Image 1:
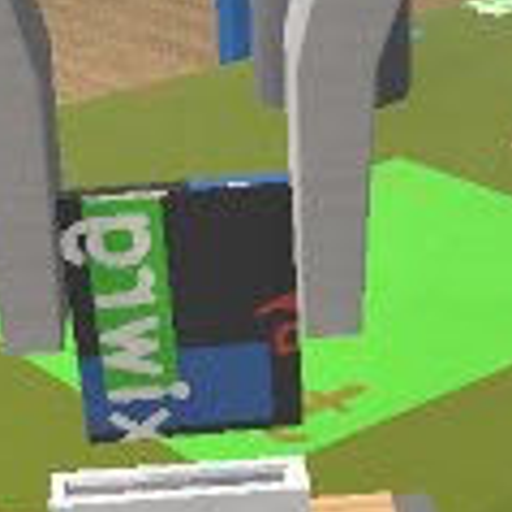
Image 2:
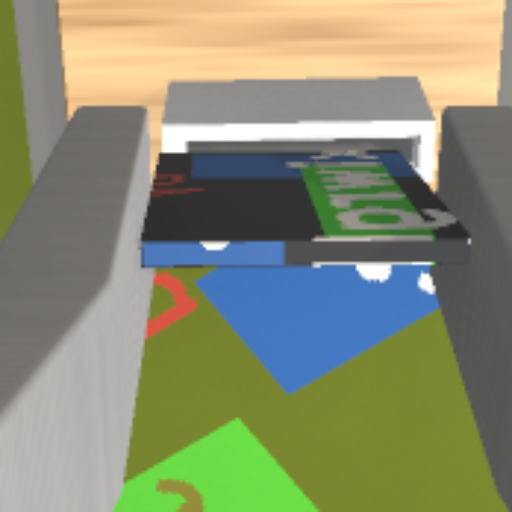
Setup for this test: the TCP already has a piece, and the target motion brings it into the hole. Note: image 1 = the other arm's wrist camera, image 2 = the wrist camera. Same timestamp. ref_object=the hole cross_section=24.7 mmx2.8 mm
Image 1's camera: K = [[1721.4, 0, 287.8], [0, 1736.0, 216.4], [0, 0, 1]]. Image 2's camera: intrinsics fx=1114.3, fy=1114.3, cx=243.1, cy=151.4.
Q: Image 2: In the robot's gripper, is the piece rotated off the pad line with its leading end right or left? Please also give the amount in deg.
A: Left, 2°

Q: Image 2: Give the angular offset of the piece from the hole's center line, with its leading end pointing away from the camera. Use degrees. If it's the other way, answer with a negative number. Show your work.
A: If it were straight, the piece would be seen about 24° from end-on
It's seen about 12° from end-on
Its back end leans 24 - 12 = 12° closer to the camera, so its leading end points farther from the camera
Answer: +12

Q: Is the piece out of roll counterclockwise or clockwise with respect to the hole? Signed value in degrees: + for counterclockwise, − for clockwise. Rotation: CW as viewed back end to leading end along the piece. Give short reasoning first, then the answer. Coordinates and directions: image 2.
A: Across its leading end, its midline runs from (159, 162) to (398, 160)
Matched to the hole, that would run from (159, 164) to (398, 157)
So it's rolled about 1° clockwise
Answer: -1

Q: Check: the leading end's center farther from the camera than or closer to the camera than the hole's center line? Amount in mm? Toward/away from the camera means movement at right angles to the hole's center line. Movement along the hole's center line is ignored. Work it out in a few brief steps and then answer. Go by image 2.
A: Image 2: leading end at (279, 161), hole at (298, 154)
Image 1: leading end at (196, 430), hole at (179, 480)
Let g be the gap along the axis, d the offset away from image 2's camera, and s the offset to the right in image 2
s ≈ -2.1 mm
In image 2 it looks 0.5 mm out along the axis: 0.4 g + 0.92 d + 0.02 s = 0.5
In image 1 it looks 5.4 mm out along the axis: 0.87 g + 0.49 d - 0.04 s = 5.4
Solving: g = 7.7 mm, d = -2.7 mm
Answer: Closer, 2.7 mm

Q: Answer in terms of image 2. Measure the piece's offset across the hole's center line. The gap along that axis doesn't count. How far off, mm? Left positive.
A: 2.1 mm

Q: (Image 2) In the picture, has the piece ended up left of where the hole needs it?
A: Yes

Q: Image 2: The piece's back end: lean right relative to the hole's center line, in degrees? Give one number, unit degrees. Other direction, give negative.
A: +3

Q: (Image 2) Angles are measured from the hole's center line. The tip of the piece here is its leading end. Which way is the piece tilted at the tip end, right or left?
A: Left
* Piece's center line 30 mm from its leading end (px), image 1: (174, 202)
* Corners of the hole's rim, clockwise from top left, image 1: (71, 481), (285, 466), (287, 478), (70, 494)
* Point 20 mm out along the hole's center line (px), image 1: (169, 319)
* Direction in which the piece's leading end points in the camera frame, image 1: [0.05, 0.84, 0.55]
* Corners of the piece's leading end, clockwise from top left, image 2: (159, 152), (398, 149), (397, 170), (159, 172)
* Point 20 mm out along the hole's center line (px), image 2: (308, 242)
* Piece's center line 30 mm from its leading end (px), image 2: (304, 244)
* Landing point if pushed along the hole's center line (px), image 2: (277, 132)
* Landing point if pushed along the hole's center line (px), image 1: (200, 490)

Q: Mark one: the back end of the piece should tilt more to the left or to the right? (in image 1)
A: right

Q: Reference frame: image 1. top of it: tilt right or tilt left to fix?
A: right
